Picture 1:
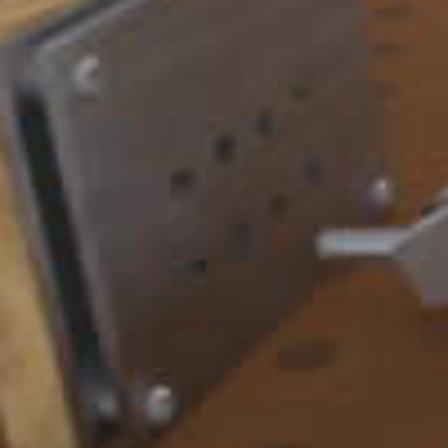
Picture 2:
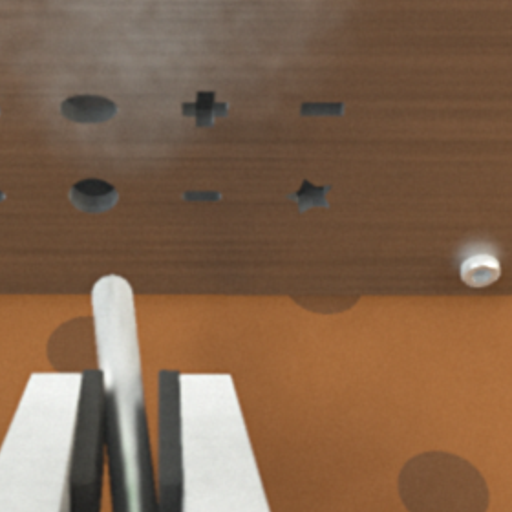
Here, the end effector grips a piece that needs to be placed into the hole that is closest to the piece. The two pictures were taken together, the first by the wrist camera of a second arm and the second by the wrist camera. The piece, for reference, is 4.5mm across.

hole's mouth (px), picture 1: [241, 236]
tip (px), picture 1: [317, 246]
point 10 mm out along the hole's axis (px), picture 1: [300, 238]
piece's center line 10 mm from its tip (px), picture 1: [381, 246]
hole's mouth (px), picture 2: [93, 196]
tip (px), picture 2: [110, 280]
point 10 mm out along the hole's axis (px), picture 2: [89, 258]
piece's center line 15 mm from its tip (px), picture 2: [122, 388]
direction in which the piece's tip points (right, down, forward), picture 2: [-0.10, -0.74, 0.67]
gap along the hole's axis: 0.0114 m
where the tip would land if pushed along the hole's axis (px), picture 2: [113, 209]
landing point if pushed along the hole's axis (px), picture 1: [250, 244]
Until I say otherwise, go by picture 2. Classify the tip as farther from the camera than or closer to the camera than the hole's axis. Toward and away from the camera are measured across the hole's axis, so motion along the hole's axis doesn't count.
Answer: farther
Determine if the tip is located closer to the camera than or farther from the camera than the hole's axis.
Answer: farther
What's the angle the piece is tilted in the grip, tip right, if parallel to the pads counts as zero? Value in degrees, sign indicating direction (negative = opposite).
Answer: -6
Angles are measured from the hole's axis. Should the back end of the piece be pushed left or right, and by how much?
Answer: Left, 6°
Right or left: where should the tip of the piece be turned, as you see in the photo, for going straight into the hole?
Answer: right
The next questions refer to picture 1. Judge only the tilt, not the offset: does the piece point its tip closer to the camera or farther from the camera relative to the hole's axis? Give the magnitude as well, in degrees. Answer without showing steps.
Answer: 6° closer
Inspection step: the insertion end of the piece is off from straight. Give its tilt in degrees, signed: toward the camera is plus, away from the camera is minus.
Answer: 6°
